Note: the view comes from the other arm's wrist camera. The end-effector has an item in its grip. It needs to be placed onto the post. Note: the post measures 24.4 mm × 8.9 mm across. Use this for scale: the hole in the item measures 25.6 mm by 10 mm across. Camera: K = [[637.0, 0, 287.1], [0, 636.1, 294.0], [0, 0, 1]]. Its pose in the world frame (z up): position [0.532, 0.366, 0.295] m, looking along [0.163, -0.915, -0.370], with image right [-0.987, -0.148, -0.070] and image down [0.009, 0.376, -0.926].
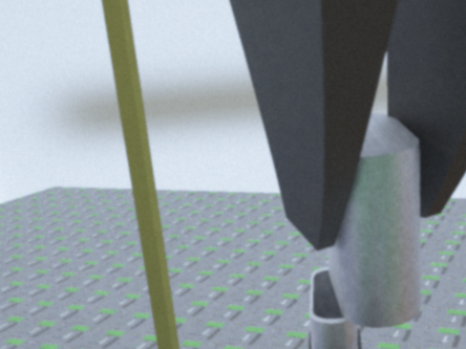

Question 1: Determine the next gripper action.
Twist the item 7.3° clockwise, as seen from its rear end. Shift the item 7.8 mm to the left. Then guide it straight on.
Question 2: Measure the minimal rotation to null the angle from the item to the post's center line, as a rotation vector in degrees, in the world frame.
[1, -2, 0]
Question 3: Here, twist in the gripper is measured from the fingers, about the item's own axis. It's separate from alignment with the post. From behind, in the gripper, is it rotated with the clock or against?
with
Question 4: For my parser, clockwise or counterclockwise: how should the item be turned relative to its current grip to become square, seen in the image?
counterclockwise
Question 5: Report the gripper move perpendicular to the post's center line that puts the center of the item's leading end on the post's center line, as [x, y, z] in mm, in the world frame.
[7.8, 0.4, 0.1]
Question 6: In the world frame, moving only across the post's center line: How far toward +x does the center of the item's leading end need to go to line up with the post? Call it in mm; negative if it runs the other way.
7.8
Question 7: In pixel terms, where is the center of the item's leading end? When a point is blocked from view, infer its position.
(371, 289)
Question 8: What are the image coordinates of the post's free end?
(332, 292)
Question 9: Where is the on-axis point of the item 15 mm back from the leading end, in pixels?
(368, 218)
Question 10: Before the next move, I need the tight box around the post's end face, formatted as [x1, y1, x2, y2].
[309, 266, 356, 323]
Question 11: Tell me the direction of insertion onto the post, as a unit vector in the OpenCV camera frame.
[0.07, 0.89, 0.46]
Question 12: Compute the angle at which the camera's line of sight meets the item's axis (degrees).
62.3
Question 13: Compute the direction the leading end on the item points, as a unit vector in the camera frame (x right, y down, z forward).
[0.11, 0.88, 0.46]
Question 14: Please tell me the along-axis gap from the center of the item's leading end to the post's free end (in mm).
0.5
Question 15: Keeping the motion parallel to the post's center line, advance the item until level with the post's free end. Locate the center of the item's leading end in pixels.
(371, 291)
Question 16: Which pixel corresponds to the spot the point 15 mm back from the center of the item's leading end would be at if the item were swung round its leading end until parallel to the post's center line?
(371, 218)
